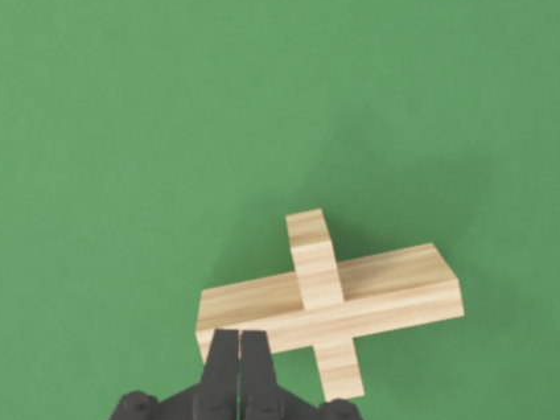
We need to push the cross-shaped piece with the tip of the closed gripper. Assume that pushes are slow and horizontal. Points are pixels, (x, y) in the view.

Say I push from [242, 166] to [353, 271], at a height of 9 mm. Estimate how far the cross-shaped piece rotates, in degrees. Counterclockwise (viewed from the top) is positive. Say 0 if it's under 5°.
-44
